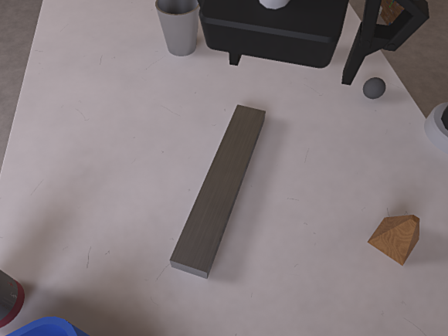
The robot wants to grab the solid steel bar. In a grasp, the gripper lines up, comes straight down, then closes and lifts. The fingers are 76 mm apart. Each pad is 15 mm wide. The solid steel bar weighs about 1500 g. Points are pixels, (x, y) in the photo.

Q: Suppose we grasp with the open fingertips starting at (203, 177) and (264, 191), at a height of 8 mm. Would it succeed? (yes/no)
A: yes
